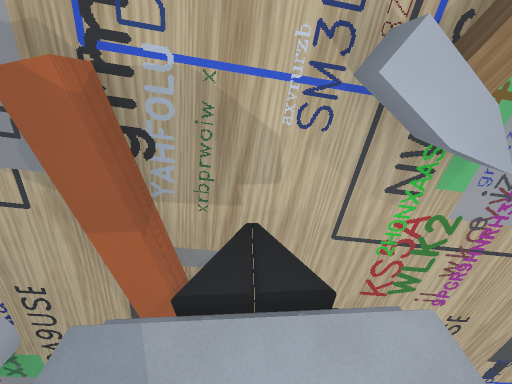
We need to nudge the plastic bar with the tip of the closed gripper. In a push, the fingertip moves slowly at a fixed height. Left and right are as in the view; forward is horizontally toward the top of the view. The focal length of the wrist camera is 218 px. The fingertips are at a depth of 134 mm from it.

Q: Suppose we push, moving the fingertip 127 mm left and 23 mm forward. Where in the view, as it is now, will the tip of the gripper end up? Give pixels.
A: (19, 195)

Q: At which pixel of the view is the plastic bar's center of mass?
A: (137, 244)

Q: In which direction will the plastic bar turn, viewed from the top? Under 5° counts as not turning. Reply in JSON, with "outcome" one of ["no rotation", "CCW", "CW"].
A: {"outcome": "CCW"}

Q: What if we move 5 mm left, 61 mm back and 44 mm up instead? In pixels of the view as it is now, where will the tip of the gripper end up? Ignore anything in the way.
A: (244, 363)

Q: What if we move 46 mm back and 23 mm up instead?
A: (253, 310)

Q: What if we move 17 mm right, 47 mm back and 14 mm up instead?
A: (278, 298)

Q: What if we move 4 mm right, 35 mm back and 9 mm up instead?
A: (258, 278)

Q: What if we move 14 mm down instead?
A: (251, 213)
